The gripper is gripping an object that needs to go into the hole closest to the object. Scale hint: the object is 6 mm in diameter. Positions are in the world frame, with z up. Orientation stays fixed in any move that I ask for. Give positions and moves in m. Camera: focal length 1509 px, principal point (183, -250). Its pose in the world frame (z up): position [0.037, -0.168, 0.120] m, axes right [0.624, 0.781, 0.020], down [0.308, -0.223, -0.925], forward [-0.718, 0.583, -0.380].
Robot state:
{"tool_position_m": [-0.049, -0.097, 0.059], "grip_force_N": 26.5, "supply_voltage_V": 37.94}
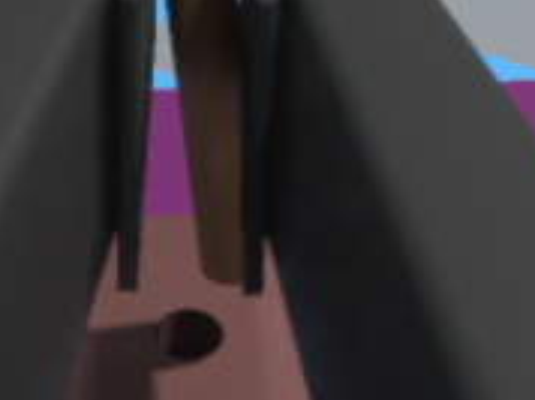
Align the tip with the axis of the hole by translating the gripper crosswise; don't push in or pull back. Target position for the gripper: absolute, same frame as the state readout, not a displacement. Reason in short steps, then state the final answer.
Now at [-0.049, -0.097, 0.059]
Move by [-0.002, -0.003, 0.000]
x: -0.049 - 0.002 = -0.051
y: -0.097 - 0.003 = -0.100
z: 0.059 + 0.000 = 0.059
Answer: [-0.051, -0.100, 0.059]
